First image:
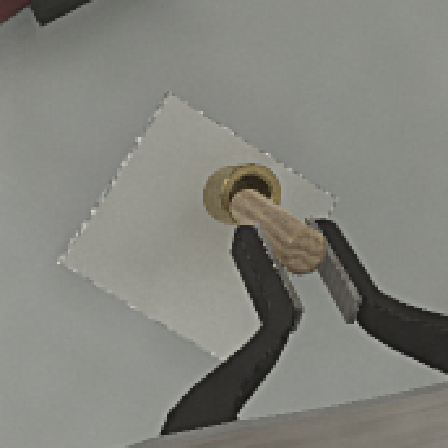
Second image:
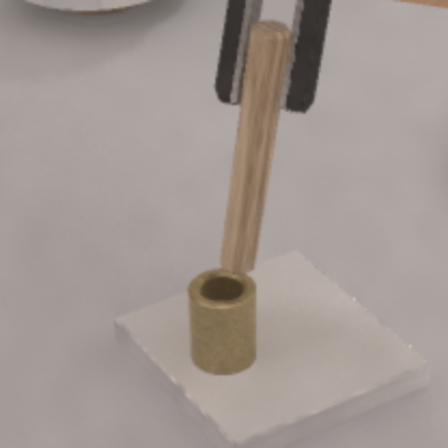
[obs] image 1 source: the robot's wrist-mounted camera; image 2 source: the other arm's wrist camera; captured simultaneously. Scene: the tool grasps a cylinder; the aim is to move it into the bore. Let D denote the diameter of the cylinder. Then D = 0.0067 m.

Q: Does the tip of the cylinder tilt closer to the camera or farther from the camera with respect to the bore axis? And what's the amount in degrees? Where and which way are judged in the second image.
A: closer, 4°
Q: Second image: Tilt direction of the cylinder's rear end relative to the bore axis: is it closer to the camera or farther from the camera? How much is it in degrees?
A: farther, 4°
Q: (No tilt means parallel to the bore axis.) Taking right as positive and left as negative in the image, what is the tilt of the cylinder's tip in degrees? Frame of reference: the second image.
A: -8°
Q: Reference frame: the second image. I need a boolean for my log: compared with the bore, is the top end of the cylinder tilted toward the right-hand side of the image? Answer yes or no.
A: yes
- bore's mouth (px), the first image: (252, 195)
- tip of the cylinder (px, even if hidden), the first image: (246, 205)
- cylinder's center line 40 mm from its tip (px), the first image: (297, 247)
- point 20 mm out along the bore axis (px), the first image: (285, 196)
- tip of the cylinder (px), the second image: (236, 267)
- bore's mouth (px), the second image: (222, 286)
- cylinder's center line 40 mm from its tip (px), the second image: (268, 51)
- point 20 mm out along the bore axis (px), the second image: (219, 190)
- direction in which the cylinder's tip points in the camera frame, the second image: [-0.10, 0.73, 0.68]
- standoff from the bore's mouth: 3.6 mm
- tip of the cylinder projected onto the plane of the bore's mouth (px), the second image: (237, 284)
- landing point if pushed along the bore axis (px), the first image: (241, 205)
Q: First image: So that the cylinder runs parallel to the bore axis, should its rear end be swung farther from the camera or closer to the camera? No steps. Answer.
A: farther
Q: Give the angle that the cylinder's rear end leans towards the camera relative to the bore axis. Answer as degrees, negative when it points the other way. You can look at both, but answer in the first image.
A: 5
